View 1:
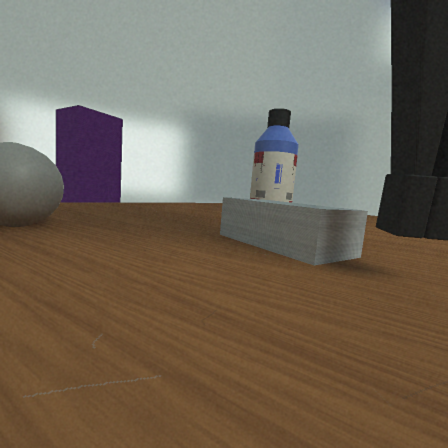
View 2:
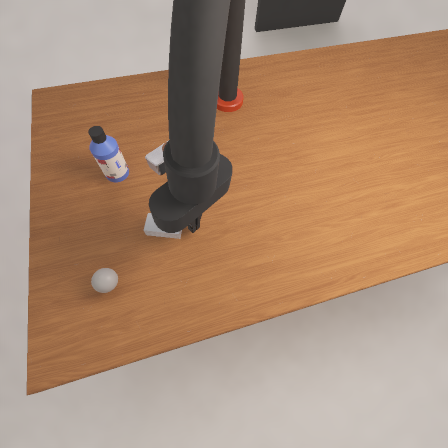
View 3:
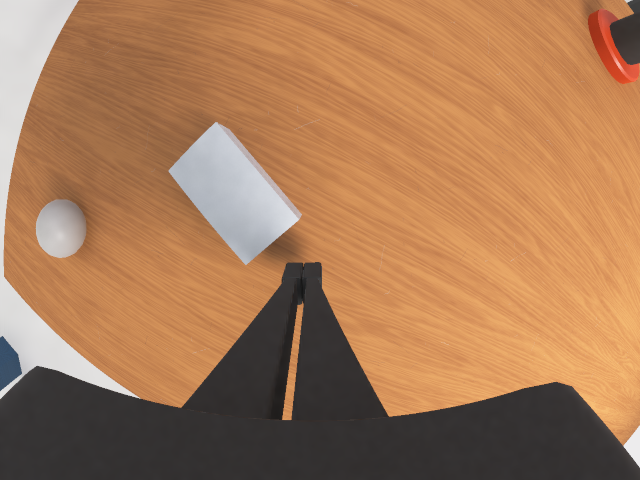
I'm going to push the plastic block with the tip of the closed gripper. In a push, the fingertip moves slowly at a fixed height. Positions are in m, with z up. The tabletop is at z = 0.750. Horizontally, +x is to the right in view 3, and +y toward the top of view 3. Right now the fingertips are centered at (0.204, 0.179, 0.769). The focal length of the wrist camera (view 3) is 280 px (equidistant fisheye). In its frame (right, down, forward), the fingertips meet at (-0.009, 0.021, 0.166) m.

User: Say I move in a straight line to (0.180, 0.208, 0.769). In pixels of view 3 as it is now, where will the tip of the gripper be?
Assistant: (262, 226)

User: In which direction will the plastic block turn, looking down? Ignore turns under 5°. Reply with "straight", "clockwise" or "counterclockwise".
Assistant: straight
